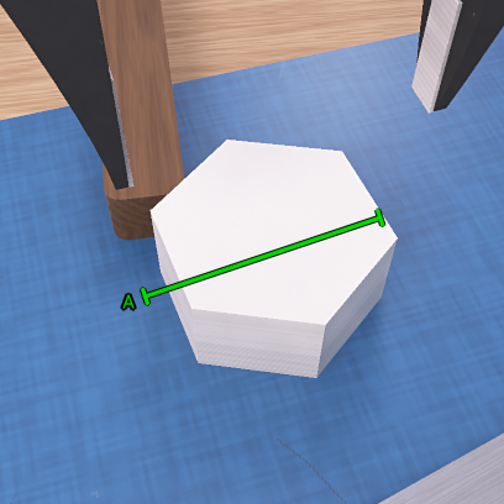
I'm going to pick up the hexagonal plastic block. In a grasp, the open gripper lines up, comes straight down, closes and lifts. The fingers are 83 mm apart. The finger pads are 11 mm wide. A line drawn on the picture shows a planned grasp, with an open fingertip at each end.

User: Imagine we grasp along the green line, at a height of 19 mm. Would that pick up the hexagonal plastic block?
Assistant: Yes
